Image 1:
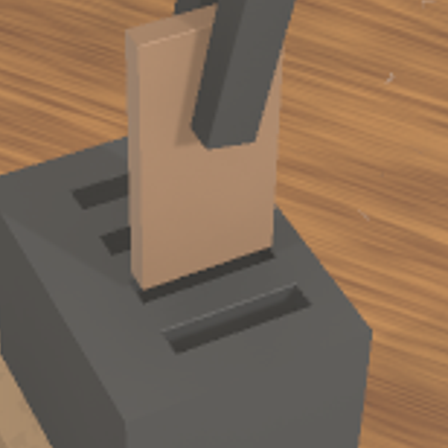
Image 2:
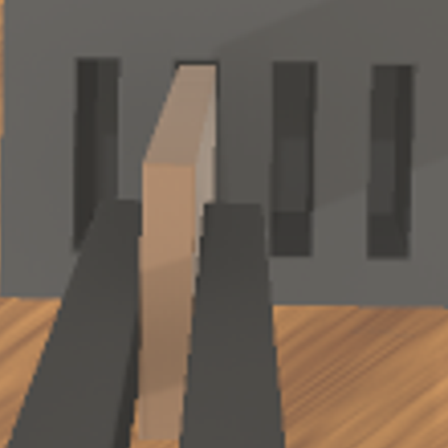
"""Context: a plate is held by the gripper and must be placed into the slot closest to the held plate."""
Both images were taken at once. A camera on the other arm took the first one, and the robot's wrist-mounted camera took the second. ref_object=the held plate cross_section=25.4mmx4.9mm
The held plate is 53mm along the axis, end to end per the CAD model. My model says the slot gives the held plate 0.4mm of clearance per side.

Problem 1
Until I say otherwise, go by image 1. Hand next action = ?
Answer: It's lined up and straight, so slide it straight in.
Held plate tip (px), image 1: [202, 259]
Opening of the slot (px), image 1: [203, 268]
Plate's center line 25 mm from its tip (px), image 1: [204, 153]
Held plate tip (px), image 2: [196, 160]
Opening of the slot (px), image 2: [194, 157]
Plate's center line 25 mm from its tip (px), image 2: [185, 214]
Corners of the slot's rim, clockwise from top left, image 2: [175, 60], [217, 61], [213, 255], [172, 254]
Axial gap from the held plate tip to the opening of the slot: 0.21 cm
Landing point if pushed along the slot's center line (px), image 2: [197, 156]
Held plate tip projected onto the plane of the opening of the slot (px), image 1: [202, 268]
